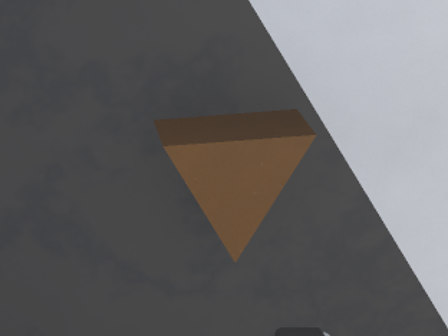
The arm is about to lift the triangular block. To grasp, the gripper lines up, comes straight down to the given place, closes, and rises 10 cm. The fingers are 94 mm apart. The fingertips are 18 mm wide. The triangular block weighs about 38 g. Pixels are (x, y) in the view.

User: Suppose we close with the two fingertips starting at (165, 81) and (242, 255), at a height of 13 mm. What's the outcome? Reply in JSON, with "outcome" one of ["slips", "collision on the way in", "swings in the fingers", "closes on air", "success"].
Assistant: {"outcome": "success"}
